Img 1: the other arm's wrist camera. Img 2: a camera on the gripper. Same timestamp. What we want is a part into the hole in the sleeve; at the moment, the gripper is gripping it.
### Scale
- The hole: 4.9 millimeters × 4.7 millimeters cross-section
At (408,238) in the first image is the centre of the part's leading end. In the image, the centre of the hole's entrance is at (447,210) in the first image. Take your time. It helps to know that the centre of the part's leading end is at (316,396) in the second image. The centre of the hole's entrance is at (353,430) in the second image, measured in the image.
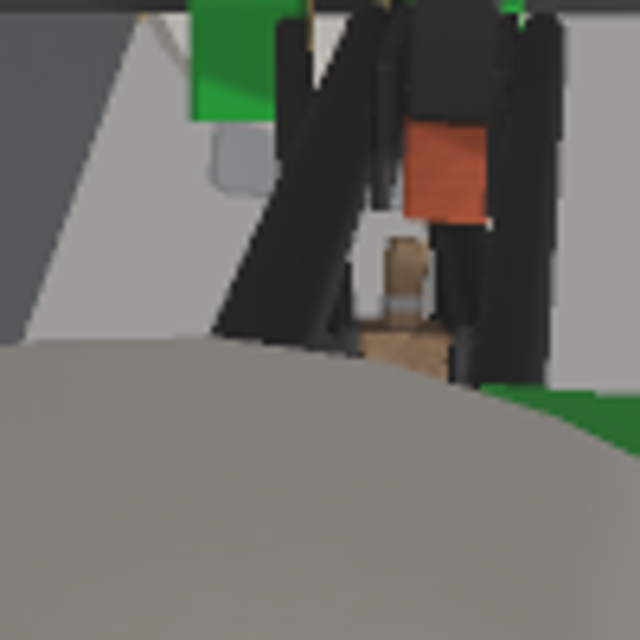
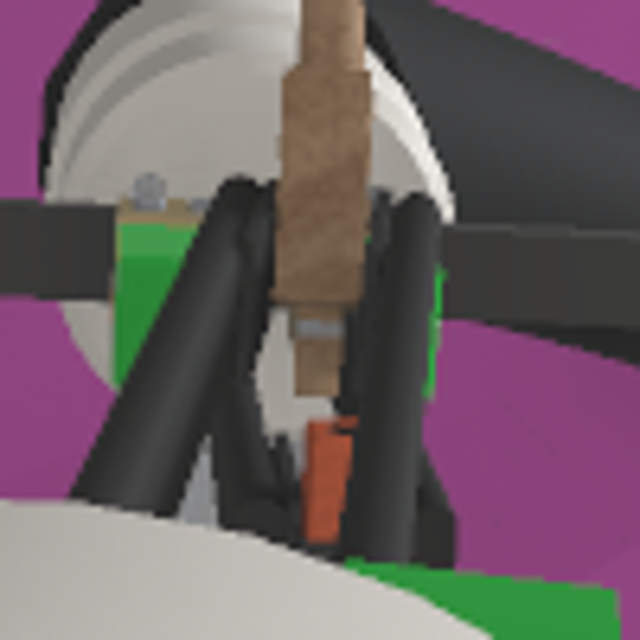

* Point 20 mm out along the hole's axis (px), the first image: (437,406)
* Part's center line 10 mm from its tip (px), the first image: (401,343)
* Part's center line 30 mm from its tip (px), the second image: (329,70)
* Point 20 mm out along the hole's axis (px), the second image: (369,214)
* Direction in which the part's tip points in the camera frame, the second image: [-0.04, 1.00, -0.08]
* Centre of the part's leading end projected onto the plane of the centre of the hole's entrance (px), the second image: (314,428)
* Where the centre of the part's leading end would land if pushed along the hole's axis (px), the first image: (410,208)

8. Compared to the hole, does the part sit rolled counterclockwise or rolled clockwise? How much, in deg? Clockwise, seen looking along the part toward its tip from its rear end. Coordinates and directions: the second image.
Unclear from this view: somewhere between 63° clockwise and 2° counterclockwise. I'd look again from closer, or from another side.

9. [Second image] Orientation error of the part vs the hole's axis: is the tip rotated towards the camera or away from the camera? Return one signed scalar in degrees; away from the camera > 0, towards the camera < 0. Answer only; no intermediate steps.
-14

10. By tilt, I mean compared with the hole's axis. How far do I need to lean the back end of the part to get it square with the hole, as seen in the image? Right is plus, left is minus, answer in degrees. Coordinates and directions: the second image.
2°

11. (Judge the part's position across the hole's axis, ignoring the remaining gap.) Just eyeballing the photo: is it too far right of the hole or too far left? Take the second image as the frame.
It's too far left.

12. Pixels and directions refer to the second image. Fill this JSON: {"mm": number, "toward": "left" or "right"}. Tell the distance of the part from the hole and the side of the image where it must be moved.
{"mm": 3.6, "toward": "right"}
